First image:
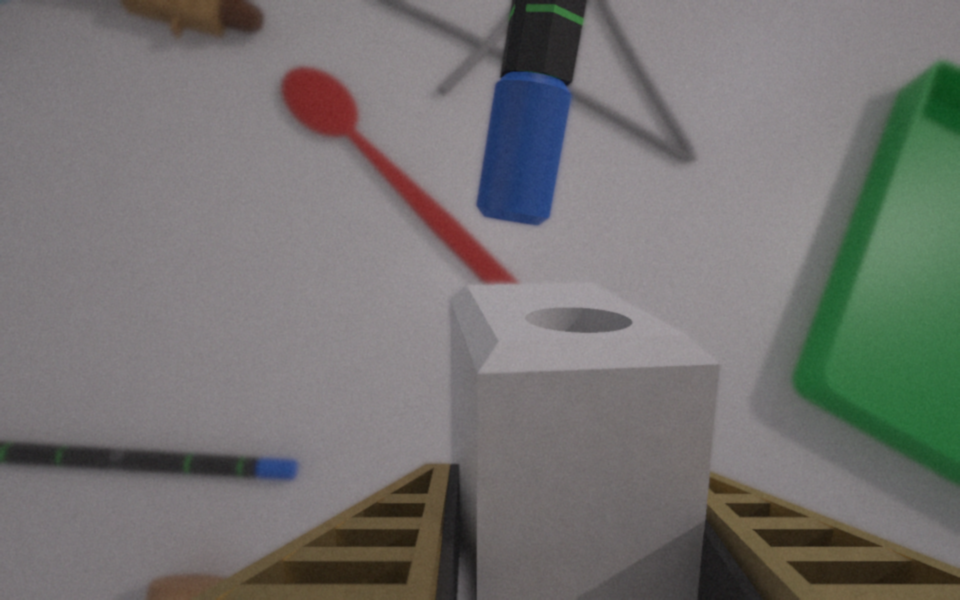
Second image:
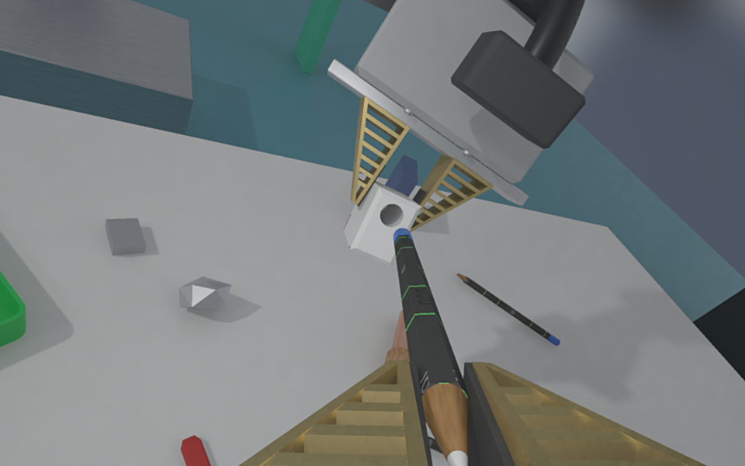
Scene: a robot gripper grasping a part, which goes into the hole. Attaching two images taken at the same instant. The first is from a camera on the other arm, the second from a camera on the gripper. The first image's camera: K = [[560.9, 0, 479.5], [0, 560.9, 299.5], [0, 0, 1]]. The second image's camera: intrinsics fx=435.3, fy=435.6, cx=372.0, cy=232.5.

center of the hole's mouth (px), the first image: [577, 318]
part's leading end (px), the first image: [510, 221]
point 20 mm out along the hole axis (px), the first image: [586, 108]
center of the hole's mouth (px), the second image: [391, 215]
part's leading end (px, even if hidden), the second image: [402, 236]
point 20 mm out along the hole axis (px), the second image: [400, 224]
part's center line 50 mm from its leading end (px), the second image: [409, 265]
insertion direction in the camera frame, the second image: [-0.13, -0.23, 0.97]
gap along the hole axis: 0.93 cm
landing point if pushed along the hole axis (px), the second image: [398, 231]
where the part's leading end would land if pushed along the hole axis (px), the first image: [509, 308]

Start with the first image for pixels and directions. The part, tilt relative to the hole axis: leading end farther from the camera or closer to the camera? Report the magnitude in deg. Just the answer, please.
closer, 3 degrees

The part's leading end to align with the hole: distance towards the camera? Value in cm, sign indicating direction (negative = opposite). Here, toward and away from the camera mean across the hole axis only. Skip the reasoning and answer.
0.38

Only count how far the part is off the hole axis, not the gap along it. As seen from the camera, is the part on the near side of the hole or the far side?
far

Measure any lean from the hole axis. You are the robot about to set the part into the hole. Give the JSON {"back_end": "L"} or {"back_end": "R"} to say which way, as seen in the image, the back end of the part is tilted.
{"back_end": "R"}

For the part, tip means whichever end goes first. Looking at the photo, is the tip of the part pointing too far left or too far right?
It's pointing too far left.

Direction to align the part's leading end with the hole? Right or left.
right

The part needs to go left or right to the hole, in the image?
Right
